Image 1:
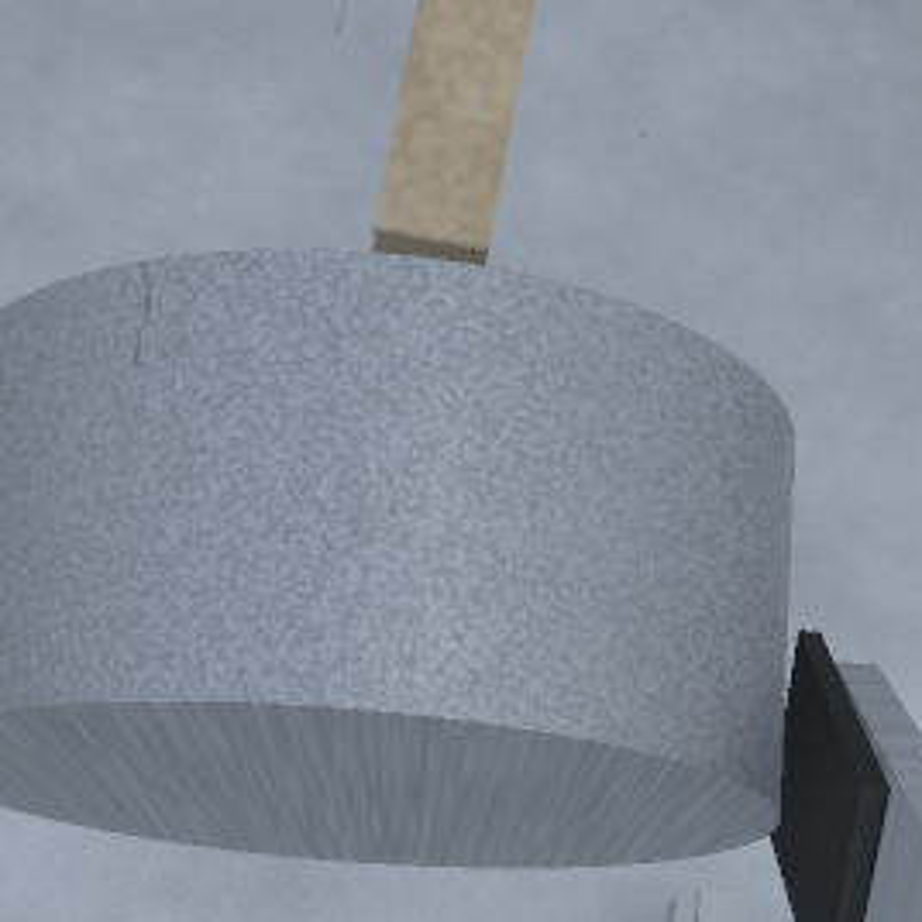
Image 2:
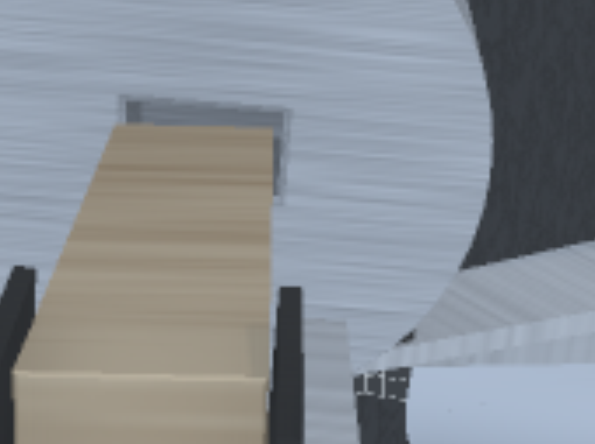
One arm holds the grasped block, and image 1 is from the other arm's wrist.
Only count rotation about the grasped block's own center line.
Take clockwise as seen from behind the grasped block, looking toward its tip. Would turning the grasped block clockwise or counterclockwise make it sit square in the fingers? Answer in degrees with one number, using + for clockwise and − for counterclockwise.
3
